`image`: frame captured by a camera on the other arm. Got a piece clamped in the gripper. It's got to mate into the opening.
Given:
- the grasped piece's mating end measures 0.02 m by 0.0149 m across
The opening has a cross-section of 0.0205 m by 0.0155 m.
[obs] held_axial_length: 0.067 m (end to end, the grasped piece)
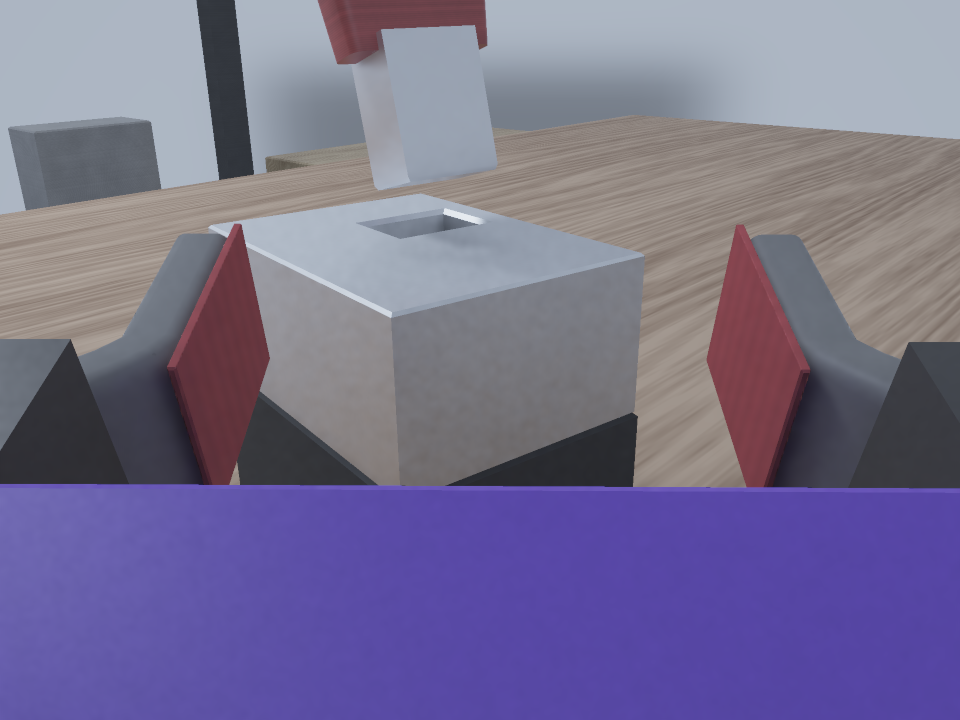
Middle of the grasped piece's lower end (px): (436, 180)
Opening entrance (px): (423, 222)
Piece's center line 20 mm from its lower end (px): (417, 75)
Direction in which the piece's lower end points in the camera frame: [0.17, 0.97, 0.18]
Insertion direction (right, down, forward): [0.01, 0.92, 0.38]
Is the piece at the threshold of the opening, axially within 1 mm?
No
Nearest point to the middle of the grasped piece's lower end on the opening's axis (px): (422, 176)
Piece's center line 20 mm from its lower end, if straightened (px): (433, 73)
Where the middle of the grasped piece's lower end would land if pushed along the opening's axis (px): (437, 226)
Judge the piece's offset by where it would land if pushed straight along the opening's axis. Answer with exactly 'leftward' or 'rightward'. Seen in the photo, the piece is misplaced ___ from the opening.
rightward
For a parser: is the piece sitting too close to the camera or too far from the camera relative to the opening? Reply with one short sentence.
It is too close to the camera.
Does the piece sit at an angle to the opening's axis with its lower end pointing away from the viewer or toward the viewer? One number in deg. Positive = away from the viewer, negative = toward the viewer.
-12.5
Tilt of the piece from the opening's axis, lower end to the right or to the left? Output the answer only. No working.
Right
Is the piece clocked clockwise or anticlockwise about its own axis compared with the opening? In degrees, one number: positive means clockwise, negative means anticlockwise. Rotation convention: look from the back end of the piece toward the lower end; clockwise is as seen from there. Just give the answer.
4.2
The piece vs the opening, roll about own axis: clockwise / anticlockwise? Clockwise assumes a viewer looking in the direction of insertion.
Clockwise
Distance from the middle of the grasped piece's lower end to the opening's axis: 5.1 mm
